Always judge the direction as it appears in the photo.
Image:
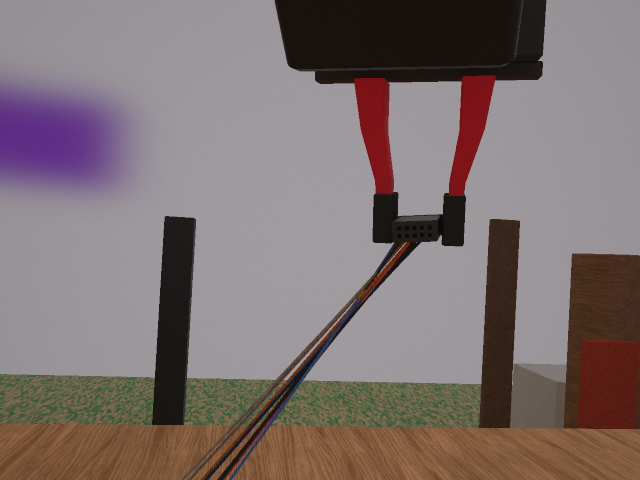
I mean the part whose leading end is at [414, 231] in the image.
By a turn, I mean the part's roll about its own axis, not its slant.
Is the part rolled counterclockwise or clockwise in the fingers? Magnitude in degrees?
Counterclockwise, 5°
